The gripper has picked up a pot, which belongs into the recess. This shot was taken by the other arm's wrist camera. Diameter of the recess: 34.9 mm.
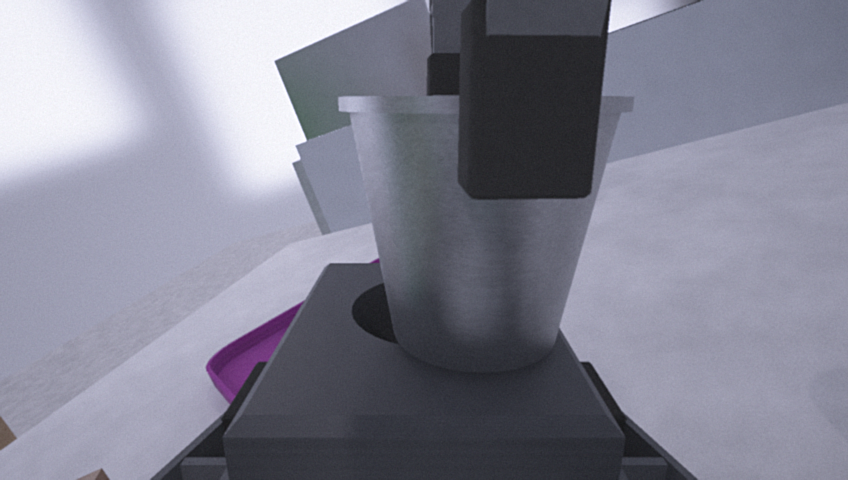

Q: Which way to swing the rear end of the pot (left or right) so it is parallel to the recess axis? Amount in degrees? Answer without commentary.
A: 0 deg
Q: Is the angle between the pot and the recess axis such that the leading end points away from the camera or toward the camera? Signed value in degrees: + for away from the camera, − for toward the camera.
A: 0
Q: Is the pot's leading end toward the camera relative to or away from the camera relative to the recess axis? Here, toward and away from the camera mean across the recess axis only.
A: Toward
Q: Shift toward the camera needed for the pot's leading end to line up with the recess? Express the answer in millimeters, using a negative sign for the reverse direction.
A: -10.4
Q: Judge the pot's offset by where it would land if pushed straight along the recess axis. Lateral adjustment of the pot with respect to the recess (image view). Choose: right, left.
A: Left
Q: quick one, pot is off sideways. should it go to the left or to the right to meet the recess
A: to the left
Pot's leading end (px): (473, 327)
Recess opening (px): (436, 305)
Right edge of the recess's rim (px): (520, 308)
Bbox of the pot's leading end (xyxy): [394, 296, 554, 371]
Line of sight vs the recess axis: 65 deg
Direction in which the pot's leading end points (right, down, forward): [0.00, 0.96, 0.29]
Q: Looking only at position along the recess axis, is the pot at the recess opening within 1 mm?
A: Yes
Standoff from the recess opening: 0.6 mm
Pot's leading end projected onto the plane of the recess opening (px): (473, 330)
